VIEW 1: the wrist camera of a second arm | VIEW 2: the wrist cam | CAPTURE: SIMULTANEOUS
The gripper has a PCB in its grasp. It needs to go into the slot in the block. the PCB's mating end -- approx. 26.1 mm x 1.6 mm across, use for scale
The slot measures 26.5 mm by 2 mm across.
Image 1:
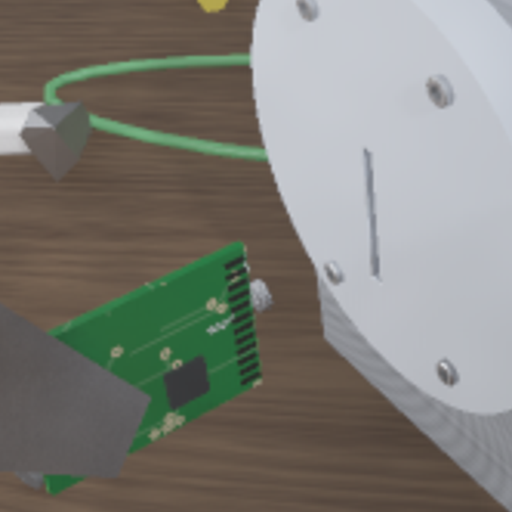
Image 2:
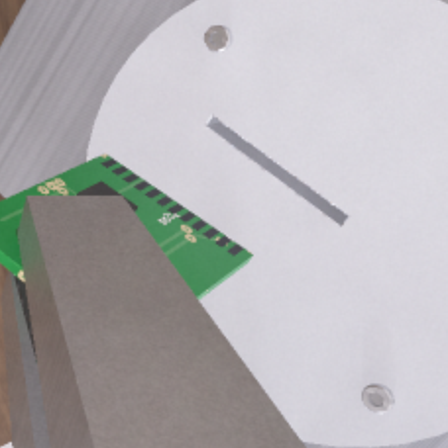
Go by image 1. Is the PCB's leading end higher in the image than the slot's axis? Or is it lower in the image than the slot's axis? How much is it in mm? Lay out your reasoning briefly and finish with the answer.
Leading end at (251, 314), slot at (371, 218)
Gap along the axis ≈ 25.9 mm
Pushed straight in, it lands at (388, 243)
Its miss has a component of 30.0 px down in the image
Scale that way ≈ 6.26 px/mm
Offset = 30.0 / 6.26 = 4.8 mm
Final answer: 4.8 mm lower
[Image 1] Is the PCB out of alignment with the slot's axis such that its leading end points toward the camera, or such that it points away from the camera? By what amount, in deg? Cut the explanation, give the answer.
6° away
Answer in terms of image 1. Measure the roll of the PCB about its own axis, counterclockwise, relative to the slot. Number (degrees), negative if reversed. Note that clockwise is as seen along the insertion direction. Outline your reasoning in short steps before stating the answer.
Across its leading end, its midline runs from (242, 242) to (260, 379)
Matched to the slot, that would run from (245, 244) to (257, 376)
So it's rolled about 3° counterclockwise
Final answer: 3
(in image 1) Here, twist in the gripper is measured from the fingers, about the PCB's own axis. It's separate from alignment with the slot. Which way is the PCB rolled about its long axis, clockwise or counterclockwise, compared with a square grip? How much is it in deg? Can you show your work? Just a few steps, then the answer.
Across its leading end, its midline runs from (242, 242) to (260, 379)
Square in the fingers, that would run from (239, 240) to (263, 381)
So it's rolled about 4° clockwise
Final answer: 4° clockwise
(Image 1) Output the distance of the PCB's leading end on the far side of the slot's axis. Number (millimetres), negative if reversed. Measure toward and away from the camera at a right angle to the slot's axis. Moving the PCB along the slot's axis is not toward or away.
-1.6
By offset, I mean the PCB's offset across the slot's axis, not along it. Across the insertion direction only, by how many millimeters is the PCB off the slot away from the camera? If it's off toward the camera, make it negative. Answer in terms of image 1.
-1.6 mm
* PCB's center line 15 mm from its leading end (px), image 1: (168, 357)
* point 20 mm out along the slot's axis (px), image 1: (266, 270)
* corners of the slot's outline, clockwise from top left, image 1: (362, 147), (370, 153), (379, 282), (372, 276)
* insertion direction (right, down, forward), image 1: [0.78, -0.37, 0.51]
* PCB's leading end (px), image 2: (174, 205)
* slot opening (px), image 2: (273, 169)
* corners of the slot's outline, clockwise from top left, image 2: (212, 116), (348, 216), (340, 226), (205, 125)
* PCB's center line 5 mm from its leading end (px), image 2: (159, 214)
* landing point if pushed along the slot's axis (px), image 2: (246, 181)
